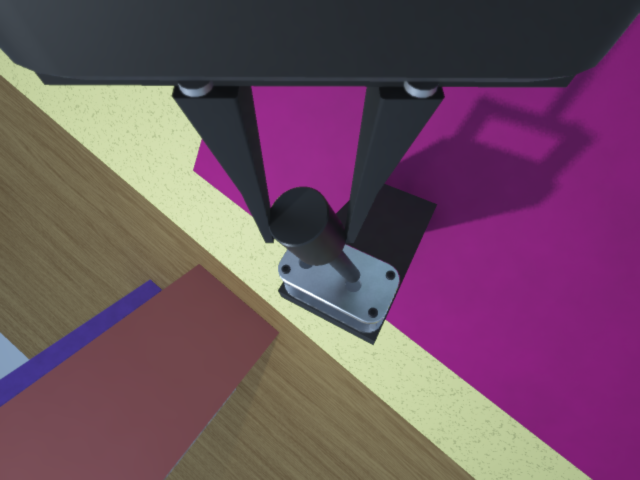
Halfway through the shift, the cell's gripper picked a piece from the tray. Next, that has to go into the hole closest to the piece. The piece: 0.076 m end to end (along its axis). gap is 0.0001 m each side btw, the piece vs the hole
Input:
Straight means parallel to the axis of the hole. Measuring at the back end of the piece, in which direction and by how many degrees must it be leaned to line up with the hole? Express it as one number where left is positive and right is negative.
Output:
-13°

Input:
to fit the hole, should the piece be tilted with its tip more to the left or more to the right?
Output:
left

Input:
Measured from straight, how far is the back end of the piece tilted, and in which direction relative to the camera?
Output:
7°, toward the camera

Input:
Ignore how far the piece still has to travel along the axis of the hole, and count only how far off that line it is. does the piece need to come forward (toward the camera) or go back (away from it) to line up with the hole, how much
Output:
forward, 3.9 mm
